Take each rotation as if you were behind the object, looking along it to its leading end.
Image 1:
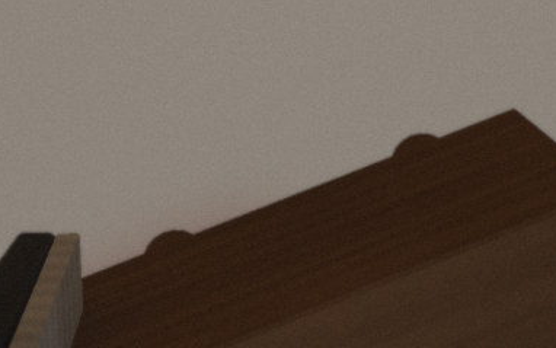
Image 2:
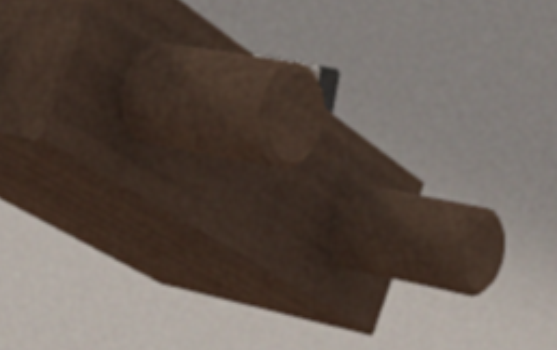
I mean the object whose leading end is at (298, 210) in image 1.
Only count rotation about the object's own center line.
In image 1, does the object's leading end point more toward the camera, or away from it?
Away

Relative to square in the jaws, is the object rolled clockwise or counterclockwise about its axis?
Counterclockwise
